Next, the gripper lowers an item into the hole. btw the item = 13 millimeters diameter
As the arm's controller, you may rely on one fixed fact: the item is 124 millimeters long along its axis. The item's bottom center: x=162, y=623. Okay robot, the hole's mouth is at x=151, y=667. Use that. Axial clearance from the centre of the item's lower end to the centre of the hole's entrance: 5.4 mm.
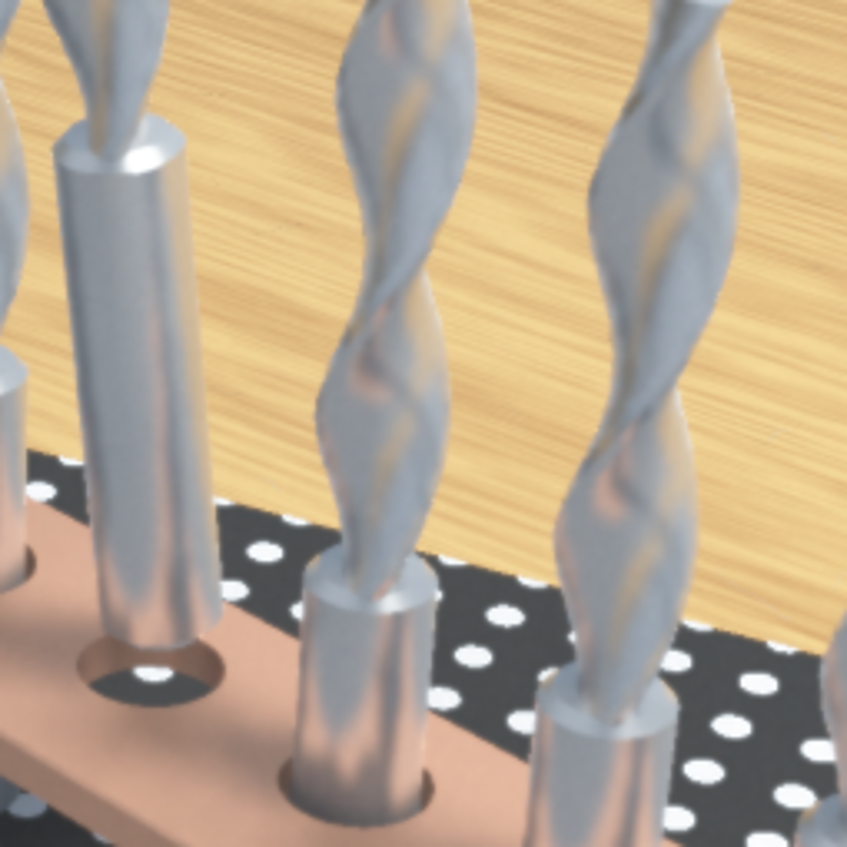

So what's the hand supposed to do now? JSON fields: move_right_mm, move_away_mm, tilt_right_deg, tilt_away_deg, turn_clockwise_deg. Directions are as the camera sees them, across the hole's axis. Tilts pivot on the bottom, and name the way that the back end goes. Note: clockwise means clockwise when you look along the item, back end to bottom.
{"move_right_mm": -1.0, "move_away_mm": 0.0, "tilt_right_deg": 6, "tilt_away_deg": 1, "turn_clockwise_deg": 0}
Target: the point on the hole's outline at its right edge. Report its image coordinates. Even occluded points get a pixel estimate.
x=225, y=670
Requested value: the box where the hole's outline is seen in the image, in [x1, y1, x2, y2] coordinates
[76, 628, 225, 707]
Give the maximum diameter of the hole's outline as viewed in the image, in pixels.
149 px
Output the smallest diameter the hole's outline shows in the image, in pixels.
78 px
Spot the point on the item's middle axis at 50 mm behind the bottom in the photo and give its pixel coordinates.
x=122, y=188
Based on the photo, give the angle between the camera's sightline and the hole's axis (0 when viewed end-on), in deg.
58°
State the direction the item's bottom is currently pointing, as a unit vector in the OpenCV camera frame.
[0.07, 0.87, 0.48]
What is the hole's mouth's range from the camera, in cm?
36.0 cm
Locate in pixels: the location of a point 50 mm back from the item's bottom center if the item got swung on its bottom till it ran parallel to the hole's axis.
x=180, y=182
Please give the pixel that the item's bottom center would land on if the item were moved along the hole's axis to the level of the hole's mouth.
x=160, y=667
